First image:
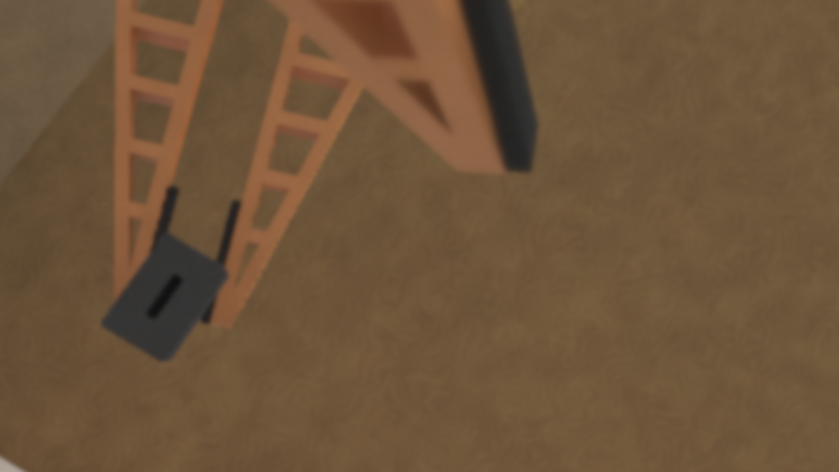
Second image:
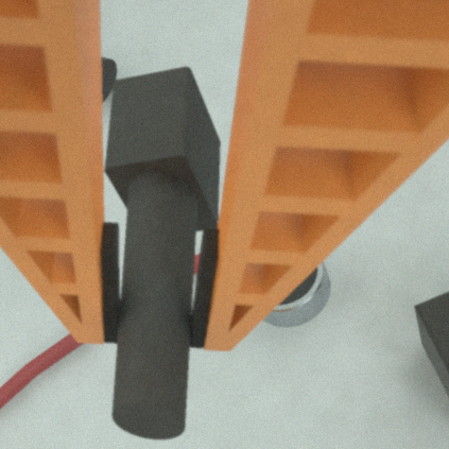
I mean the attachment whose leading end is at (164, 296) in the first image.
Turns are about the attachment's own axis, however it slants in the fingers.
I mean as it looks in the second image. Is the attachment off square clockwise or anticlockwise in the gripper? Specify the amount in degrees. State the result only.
anticlockwise, 20 degrees
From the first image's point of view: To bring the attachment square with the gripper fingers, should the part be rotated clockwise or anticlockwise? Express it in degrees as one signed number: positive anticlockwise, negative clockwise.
+20
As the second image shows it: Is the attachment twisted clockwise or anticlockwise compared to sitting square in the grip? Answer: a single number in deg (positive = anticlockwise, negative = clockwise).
+20
